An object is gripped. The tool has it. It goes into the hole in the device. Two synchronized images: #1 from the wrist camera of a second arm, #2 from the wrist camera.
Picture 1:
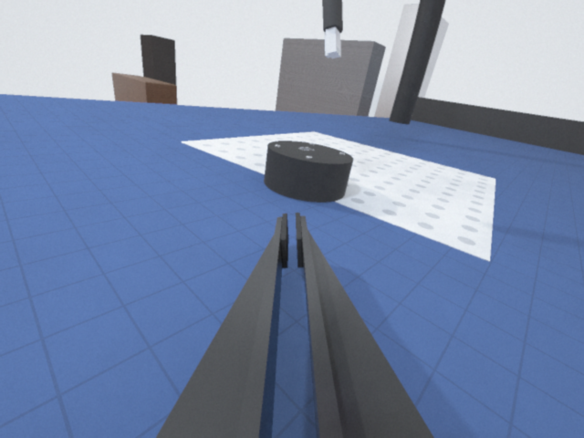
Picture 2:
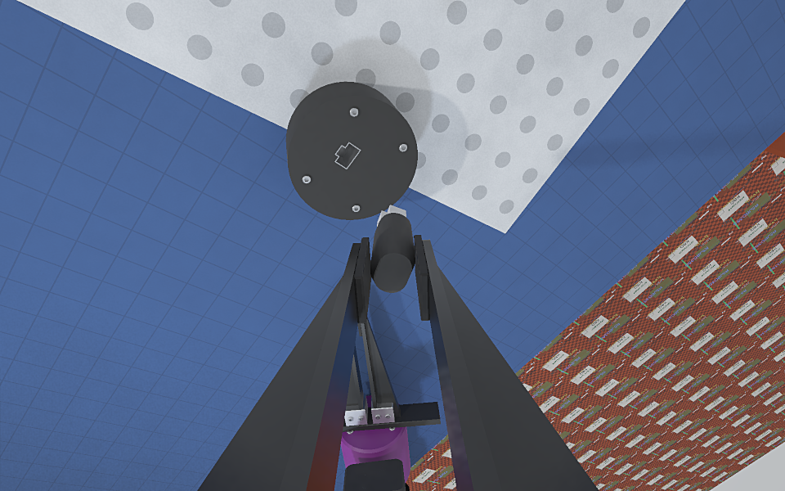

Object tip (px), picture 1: (333, 55)
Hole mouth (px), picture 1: (306, 149)
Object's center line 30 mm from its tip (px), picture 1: (332, 6)
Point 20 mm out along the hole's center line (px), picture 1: (310, 123)
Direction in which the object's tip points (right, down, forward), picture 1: [0.07, 0.98, 0.20]
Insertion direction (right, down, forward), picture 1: [-0.15, 0.89, 0.44]
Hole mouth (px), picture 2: (347, 155)
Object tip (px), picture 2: (392, 220)
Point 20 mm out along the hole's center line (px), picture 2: (353, 171)
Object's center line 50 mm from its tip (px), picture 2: (392, 271)
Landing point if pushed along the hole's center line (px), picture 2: (362, 157)
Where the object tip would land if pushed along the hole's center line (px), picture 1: (316, 151)

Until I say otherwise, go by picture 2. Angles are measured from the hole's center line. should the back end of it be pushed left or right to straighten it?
right

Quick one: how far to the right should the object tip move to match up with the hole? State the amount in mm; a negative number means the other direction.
-7

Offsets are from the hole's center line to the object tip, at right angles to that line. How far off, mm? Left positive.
-7 mm

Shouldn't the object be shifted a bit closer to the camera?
Yes

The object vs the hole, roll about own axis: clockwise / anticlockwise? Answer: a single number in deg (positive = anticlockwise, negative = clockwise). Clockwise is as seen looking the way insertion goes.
17

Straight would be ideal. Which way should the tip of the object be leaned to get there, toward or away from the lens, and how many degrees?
Toward the lens, 17°

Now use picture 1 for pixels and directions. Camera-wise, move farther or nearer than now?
Farther

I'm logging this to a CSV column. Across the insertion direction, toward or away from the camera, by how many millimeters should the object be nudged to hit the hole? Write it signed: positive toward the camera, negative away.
-1

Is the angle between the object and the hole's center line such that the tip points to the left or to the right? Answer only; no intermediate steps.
Right

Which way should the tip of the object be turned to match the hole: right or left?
Left
